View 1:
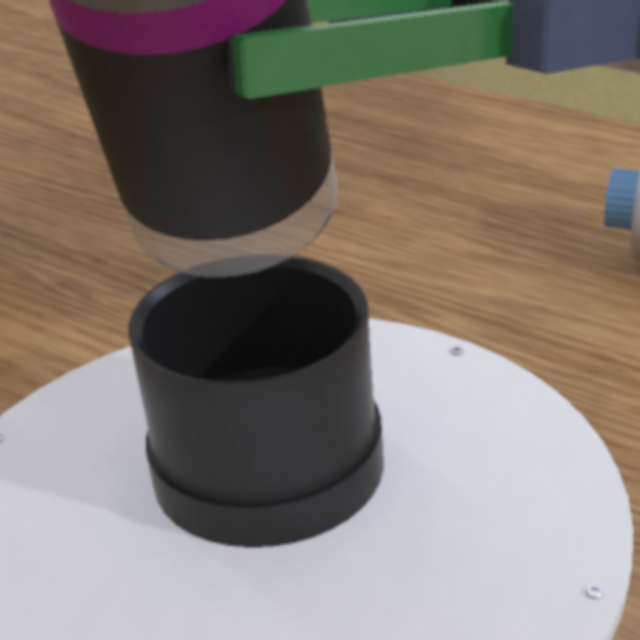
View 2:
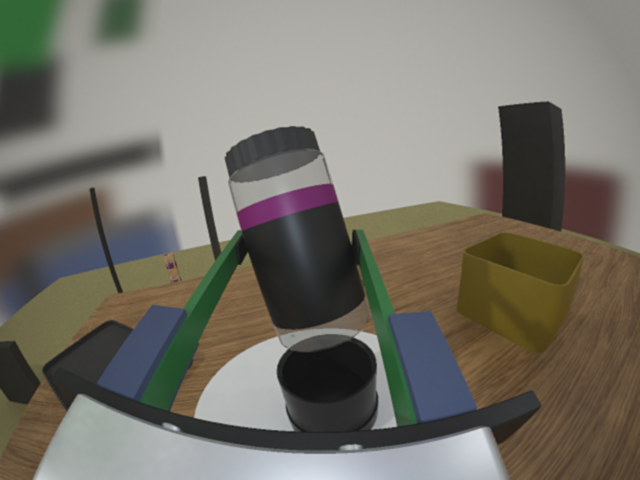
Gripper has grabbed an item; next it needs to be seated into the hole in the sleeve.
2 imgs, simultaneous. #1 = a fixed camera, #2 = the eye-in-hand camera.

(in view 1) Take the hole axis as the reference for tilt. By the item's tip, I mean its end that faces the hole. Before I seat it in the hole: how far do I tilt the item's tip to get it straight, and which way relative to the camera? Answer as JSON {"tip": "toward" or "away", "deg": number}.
{"tip": "toward", "deg": 15}
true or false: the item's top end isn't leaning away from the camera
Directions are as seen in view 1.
true
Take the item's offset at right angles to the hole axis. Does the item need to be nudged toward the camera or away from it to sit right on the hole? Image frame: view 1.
Toward it
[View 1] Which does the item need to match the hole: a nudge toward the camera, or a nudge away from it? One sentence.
It needs a nudge toward the camera.
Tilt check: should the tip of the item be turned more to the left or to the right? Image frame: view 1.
left
